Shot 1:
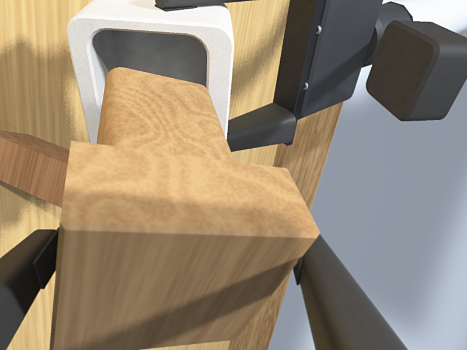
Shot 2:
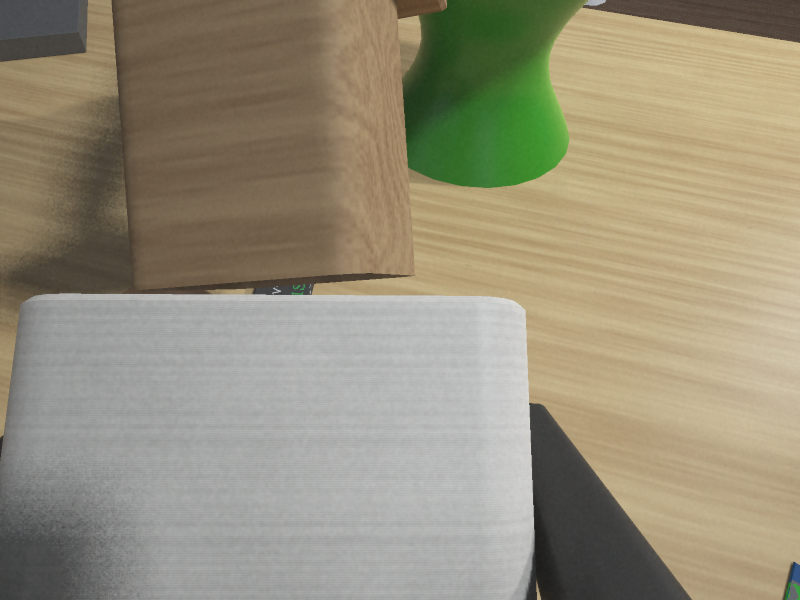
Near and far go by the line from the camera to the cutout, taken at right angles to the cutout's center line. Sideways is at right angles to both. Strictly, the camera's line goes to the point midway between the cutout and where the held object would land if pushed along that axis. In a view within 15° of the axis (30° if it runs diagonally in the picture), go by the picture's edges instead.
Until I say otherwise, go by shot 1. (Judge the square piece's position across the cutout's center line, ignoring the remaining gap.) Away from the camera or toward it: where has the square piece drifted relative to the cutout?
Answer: Away from it

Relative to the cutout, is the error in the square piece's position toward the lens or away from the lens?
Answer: Away from the lens

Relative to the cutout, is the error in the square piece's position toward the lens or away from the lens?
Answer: Away from the lens

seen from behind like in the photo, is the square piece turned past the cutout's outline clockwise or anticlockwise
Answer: clockwise

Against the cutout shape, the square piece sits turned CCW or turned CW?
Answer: CW

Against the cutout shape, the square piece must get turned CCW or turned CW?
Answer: CCW

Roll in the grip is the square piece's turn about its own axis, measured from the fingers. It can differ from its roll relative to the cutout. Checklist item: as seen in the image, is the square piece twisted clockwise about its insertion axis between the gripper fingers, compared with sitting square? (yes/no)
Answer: Yes

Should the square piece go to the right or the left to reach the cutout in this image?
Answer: The left

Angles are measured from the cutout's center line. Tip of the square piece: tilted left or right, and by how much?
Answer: Left by 13°
